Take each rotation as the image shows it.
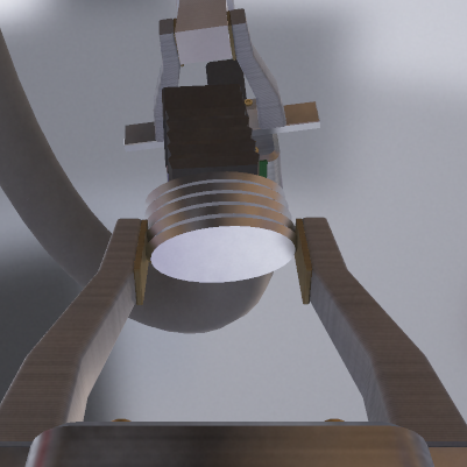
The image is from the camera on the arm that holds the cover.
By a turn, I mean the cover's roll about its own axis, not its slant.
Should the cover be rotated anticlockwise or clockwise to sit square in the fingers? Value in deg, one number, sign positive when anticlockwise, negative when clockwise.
0.1
